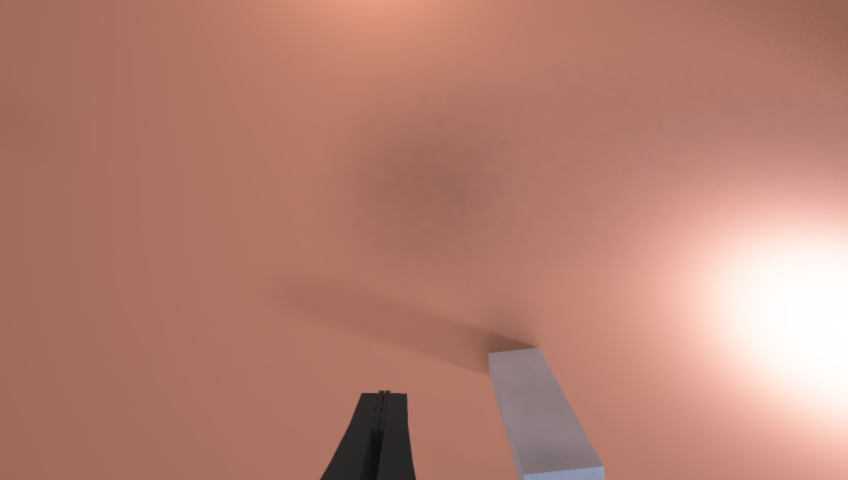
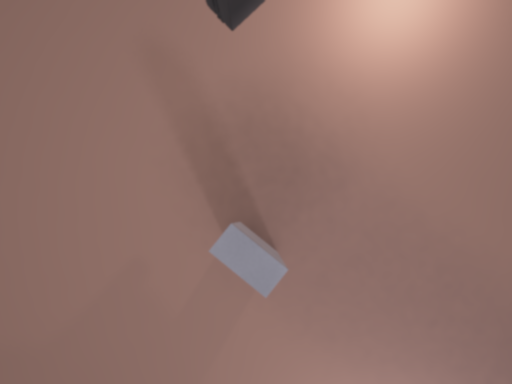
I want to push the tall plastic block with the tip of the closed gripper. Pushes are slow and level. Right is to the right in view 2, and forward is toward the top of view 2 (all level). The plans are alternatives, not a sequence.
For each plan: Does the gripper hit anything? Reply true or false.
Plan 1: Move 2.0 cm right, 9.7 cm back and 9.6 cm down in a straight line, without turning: true
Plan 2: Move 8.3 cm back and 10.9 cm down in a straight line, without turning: true
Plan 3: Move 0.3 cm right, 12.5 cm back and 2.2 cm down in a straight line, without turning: false
